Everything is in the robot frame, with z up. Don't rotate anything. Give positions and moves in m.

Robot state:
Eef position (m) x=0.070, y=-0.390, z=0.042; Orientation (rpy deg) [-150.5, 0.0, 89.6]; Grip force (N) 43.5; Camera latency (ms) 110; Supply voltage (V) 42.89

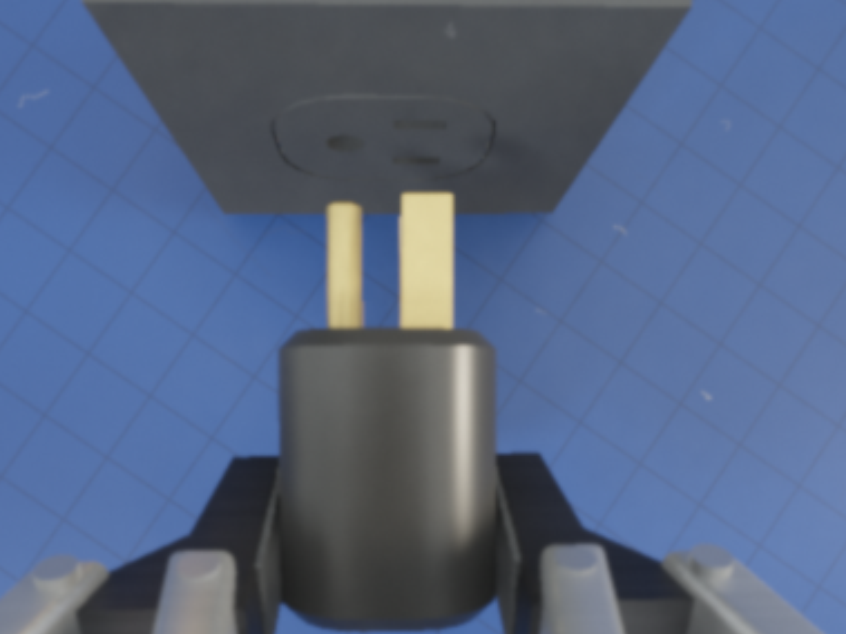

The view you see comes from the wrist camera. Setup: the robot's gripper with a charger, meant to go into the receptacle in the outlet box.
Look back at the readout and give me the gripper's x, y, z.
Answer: x=0.070, y=-0.390, z=0.042
